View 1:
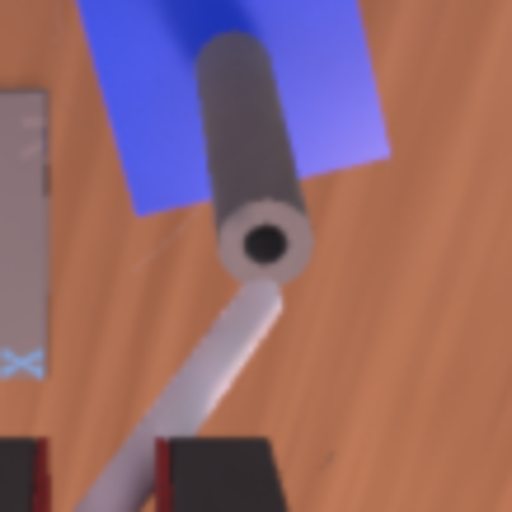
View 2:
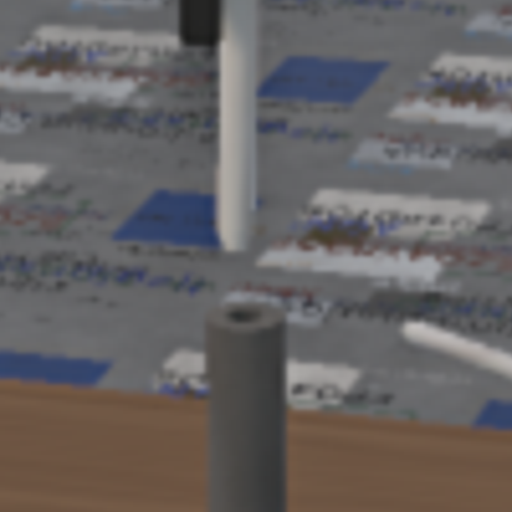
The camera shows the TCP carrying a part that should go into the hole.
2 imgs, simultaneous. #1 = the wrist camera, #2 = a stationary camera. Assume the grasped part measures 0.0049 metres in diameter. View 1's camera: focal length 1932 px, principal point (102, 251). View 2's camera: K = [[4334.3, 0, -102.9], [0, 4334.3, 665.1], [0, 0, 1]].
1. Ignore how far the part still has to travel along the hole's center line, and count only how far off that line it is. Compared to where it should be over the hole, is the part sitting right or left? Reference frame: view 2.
left
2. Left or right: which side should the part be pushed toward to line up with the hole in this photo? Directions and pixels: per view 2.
right
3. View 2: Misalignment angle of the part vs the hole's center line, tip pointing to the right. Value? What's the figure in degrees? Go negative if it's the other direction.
-2
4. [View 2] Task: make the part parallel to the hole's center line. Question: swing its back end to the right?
no
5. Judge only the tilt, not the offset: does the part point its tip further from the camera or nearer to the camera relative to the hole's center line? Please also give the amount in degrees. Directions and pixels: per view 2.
22° nearer
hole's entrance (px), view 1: (265, 244)
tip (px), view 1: (267, 290)
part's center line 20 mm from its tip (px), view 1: (207, 372)
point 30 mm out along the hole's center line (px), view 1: (288, 372)
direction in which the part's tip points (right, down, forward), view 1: [0.37, -0.39, 0.84]
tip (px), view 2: (235, 250)
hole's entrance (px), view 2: (245, 315)
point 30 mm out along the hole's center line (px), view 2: (243, 100)
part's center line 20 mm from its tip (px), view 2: (238, 100)
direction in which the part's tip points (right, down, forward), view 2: [-0.02, 1.00, 0.07]
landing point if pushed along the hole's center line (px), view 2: (236, 314)
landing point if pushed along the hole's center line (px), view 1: (261, 255)
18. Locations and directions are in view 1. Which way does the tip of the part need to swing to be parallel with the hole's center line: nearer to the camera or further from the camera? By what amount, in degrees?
4° nearer
